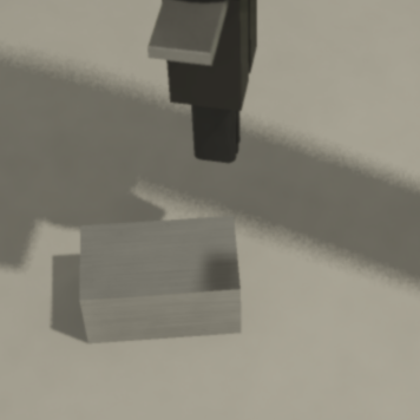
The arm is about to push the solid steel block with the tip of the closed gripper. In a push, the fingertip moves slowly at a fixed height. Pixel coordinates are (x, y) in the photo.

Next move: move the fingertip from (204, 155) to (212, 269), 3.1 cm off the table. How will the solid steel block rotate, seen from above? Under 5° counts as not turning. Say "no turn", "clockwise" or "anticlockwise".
clockwise
